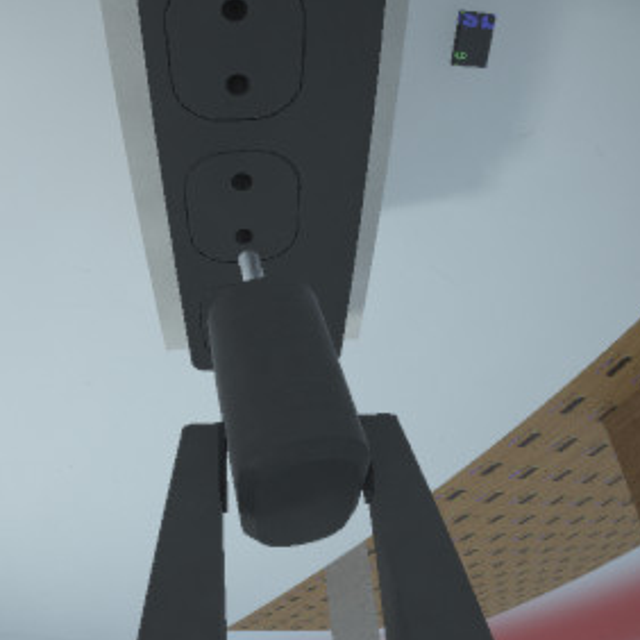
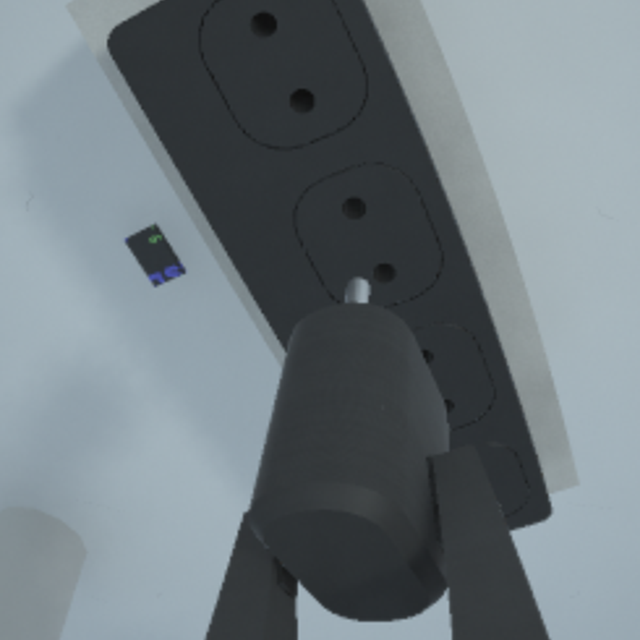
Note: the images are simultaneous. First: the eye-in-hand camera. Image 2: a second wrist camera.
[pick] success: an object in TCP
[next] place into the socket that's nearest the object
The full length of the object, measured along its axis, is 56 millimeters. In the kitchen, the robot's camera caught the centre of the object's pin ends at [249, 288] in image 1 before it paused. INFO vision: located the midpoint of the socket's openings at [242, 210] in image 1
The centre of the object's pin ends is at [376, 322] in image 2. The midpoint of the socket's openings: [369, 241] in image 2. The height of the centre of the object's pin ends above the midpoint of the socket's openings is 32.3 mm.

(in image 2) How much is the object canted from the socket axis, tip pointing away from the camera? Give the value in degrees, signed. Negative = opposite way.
-5
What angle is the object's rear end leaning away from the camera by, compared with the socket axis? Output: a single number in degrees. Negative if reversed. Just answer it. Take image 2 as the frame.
5
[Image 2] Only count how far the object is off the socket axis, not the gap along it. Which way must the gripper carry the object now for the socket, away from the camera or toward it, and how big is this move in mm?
Toward the camera, 2 mm.
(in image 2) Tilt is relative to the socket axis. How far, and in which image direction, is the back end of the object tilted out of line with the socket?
5° to the left
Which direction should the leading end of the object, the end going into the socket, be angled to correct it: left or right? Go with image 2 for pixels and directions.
left
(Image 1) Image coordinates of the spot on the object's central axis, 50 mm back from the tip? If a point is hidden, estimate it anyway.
[297, 477]
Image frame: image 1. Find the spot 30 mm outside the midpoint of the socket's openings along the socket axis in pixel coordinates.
[249, 287]
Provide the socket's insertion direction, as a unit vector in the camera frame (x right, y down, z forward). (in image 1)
[-0.06, -0.78, 0.62]
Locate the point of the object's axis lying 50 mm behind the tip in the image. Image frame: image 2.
[355, 537]
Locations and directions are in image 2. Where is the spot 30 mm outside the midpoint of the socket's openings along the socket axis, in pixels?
[373, 309]
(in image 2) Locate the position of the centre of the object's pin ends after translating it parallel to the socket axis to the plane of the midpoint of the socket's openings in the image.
[372, 247]
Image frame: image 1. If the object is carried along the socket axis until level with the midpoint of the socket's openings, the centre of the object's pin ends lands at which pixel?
[242, 205]
